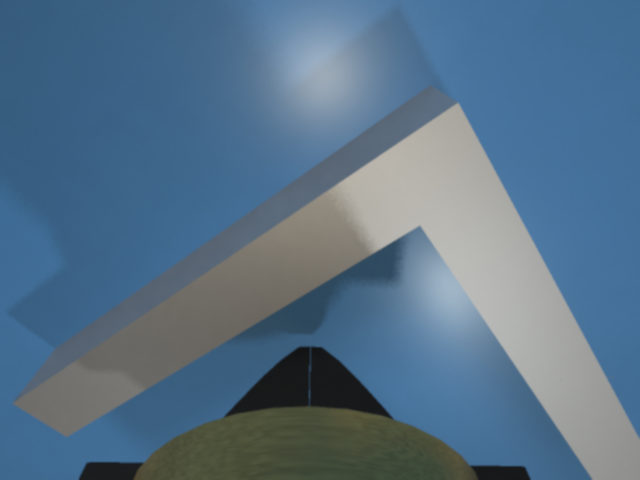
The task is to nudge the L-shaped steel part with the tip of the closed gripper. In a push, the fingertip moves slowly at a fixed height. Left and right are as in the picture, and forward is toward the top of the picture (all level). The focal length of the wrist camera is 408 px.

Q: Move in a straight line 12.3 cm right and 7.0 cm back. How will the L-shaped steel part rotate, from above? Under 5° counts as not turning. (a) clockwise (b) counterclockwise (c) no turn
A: c

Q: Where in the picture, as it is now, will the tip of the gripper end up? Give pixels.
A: (612, 476)

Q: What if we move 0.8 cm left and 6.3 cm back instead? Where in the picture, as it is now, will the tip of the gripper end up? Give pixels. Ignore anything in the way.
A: (292, 468)

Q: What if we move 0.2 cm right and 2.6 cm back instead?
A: (316, 405)

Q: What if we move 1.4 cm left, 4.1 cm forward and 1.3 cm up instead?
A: (250, 267)
